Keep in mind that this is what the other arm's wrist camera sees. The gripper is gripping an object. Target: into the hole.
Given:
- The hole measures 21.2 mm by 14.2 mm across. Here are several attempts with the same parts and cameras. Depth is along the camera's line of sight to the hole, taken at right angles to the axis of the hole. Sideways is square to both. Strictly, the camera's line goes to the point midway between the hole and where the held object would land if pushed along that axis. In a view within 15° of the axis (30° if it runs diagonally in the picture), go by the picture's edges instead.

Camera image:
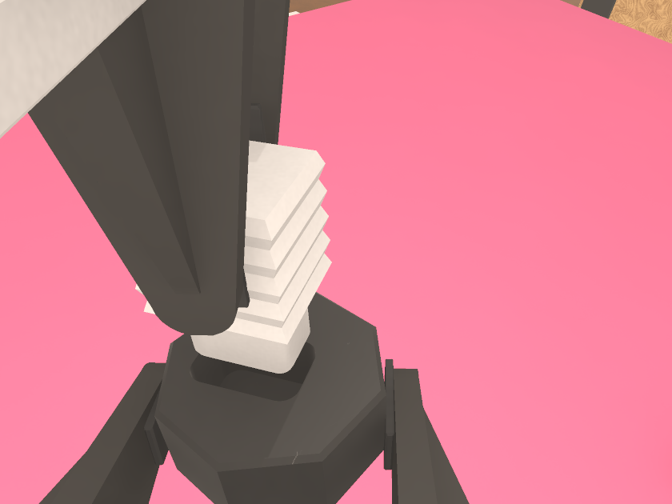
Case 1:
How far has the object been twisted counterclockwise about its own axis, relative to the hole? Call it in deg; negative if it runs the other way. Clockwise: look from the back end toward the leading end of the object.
0.0
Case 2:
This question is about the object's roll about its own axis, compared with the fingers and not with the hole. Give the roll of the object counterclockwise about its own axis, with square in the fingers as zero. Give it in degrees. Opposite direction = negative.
-15.5
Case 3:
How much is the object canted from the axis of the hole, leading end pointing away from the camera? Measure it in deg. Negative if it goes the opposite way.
0.1
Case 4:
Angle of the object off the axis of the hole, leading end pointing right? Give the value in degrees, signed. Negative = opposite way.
0.0

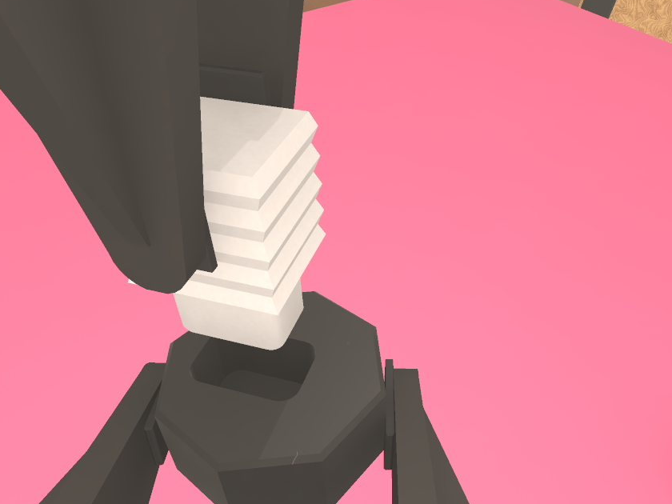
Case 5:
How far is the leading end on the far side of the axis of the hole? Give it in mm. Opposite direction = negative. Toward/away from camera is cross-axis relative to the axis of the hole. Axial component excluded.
0.0
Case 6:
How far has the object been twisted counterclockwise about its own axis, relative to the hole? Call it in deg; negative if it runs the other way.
0.0
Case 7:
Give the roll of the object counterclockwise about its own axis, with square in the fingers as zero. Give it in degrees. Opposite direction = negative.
0.0
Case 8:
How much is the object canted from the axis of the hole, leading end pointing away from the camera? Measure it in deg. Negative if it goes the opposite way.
0.0
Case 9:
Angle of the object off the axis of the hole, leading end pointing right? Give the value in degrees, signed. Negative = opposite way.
0.0

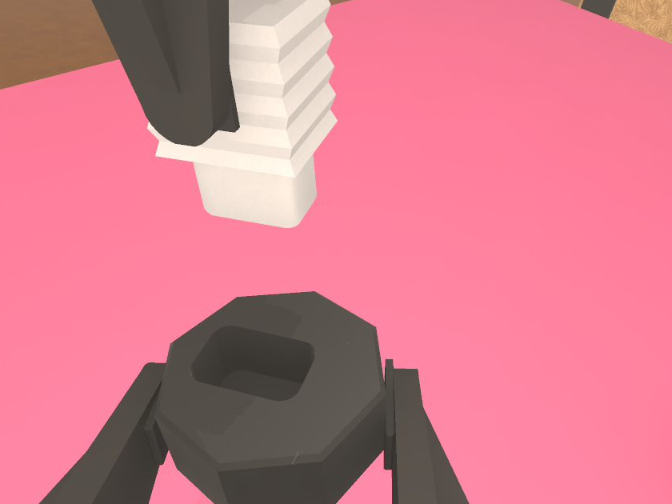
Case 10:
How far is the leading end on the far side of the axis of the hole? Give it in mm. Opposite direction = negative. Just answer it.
17.0
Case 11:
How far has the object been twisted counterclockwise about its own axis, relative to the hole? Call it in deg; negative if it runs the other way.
0.0
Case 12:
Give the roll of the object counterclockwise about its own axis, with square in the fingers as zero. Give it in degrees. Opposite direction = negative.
0.0
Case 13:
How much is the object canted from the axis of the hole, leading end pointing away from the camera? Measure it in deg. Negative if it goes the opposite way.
-0.3
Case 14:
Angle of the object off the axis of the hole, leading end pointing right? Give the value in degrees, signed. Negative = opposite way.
0.5

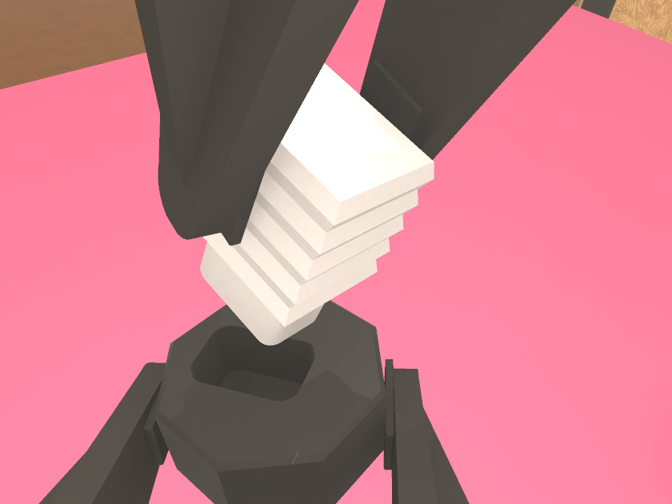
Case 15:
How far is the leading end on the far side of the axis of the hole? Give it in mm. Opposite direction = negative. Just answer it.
-2.1
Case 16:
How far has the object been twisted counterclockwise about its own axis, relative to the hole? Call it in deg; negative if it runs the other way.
-24.8
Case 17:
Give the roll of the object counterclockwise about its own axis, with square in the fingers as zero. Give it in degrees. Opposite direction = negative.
10.4
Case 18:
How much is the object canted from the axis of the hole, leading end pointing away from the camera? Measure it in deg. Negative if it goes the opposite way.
12.7
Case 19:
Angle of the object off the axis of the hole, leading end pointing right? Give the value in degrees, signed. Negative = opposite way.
-19.6

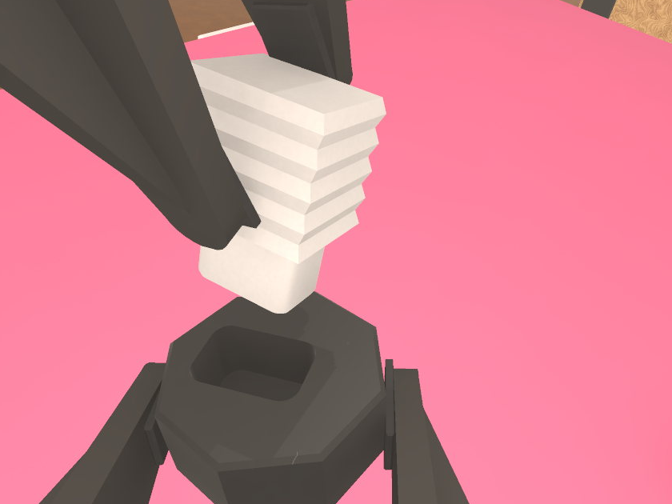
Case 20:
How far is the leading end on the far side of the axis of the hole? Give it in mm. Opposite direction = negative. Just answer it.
4.7
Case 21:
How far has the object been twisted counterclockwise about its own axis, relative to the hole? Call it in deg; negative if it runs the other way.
-10.8
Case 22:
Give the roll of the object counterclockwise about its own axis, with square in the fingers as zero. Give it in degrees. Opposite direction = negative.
-4.1
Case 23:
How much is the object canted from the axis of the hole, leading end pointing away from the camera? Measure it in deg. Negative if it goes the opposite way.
-6.1
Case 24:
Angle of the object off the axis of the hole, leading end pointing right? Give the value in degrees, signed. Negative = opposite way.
-16.0

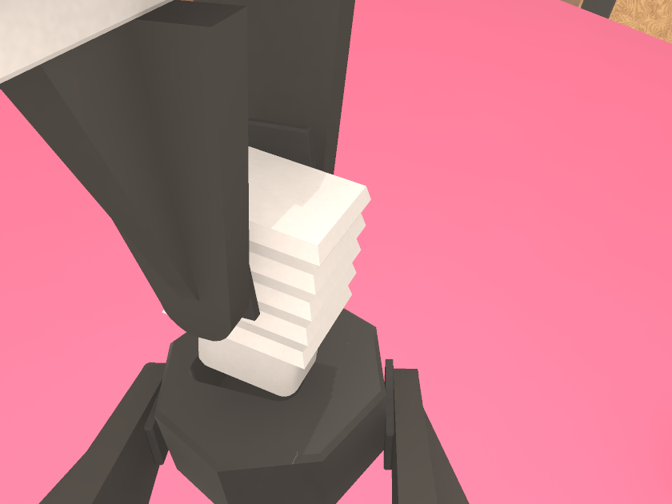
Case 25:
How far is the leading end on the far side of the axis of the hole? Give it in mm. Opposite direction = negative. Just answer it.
-2.7
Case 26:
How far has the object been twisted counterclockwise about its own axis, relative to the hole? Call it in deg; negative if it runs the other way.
-3.4
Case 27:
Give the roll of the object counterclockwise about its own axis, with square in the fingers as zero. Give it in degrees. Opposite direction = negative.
-0.5
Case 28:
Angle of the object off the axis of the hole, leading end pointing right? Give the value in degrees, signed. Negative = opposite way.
-10.6

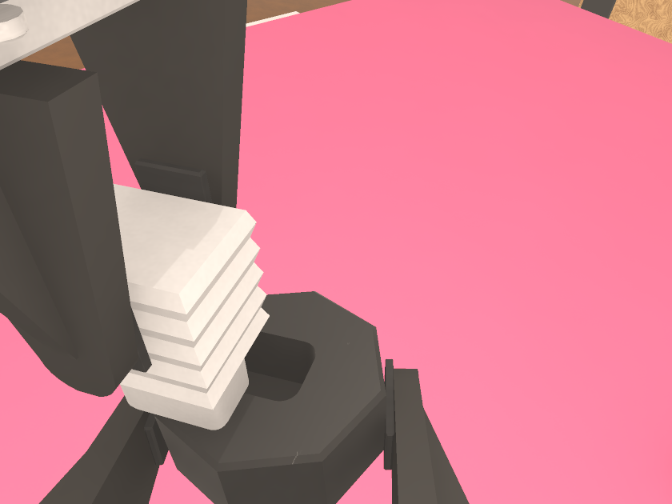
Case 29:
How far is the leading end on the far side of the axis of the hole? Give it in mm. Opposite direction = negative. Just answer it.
-3.2
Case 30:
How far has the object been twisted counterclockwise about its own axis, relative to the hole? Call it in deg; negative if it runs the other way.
0.0
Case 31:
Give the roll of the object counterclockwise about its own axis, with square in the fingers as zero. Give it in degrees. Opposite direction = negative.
0.0
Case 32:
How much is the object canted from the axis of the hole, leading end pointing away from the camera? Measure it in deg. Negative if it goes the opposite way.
1.0
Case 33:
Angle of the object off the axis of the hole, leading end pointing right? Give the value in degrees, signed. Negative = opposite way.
-1.0

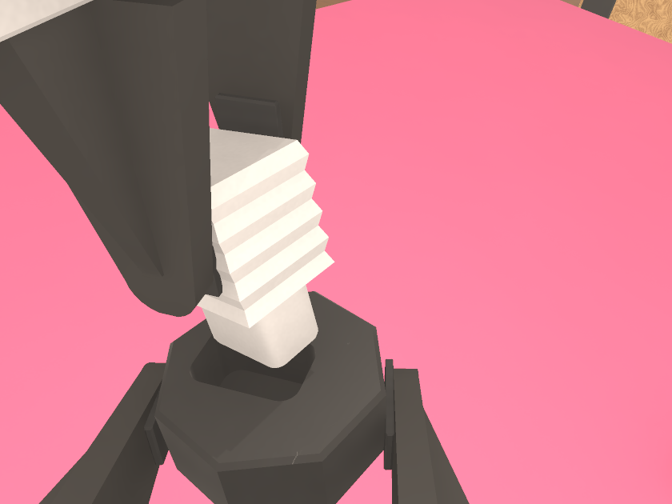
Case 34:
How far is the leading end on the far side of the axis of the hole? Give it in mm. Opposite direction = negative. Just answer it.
1.3
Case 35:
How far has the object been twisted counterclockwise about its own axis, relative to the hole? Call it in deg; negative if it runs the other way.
-20.8
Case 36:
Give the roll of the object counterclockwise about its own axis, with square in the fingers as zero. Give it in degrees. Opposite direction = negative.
-20.3
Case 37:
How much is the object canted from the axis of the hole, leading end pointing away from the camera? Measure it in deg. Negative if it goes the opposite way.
-10.4
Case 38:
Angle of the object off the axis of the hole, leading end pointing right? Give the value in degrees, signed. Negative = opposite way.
6.5
